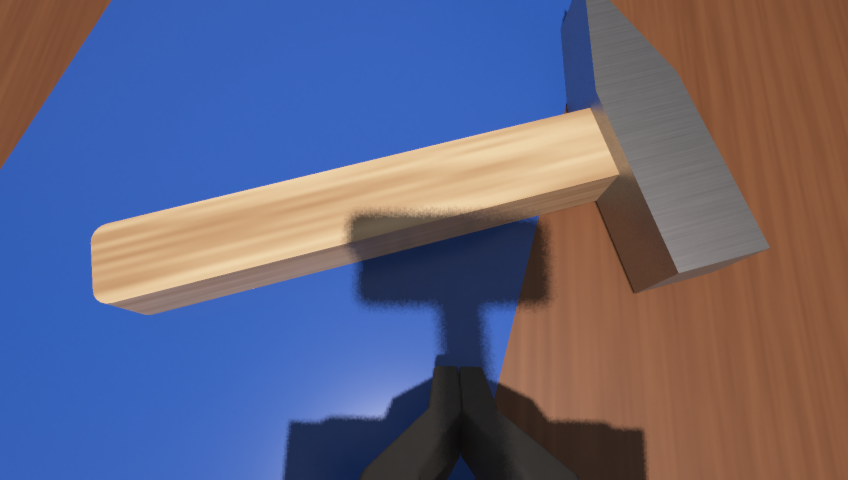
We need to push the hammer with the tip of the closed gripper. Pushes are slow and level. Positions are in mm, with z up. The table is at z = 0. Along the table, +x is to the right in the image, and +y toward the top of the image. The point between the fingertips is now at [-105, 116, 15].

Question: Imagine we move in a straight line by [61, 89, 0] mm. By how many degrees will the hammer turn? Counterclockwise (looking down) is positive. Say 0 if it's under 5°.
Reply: -17

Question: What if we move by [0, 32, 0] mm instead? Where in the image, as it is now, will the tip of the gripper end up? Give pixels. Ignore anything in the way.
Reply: [455, 289]

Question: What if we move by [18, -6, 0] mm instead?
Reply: [517, 411]

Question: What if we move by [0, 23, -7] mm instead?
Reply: [453, 320]

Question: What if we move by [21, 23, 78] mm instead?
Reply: [613, 238]

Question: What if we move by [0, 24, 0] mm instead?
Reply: [455, 313]
